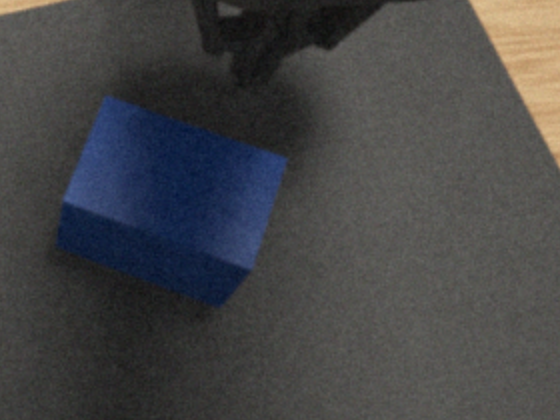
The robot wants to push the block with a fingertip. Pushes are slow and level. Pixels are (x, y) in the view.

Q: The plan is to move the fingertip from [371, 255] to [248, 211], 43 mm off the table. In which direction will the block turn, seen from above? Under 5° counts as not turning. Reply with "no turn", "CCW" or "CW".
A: no turn
